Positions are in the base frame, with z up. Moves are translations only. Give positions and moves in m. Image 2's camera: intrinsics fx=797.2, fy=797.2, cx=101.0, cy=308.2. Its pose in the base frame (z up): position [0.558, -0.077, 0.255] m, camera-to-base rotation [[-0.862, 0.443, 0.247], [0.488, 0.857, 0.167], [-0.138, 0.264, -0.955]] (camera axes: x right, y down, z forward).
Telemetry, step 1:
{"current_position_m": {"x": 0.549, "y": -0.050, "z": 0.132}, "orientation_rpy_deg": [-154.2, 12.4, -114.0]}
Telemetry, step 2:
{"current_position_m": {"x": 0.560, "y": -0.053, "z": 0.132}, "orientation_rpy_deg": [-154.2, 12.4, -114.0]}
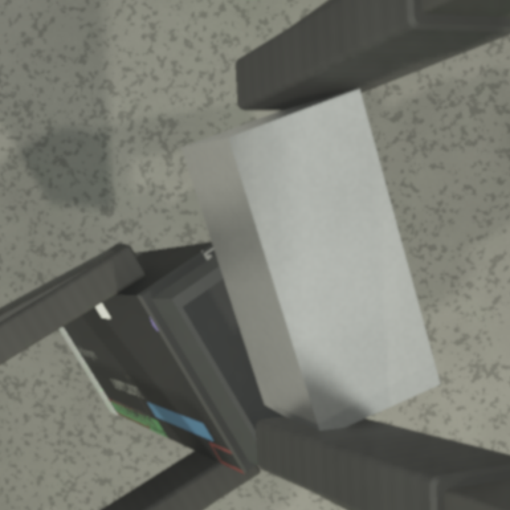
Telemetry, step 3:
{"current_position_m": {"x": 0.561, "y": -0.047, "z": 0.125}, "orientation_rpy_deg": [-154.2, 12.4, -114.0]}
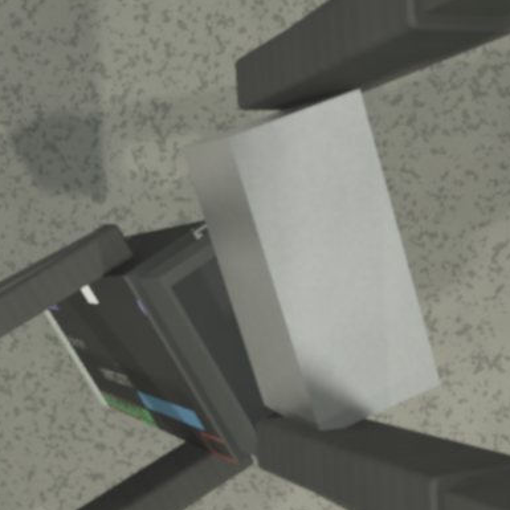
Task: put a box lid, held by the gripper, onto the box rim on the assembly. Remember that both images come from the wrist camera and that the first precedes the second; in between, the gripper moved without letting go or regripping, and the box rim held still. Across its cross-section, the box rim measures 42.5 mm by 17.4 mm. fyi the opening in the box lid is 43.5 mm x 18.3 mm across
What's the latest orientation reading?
[-154.2, 12.4, -114.0]
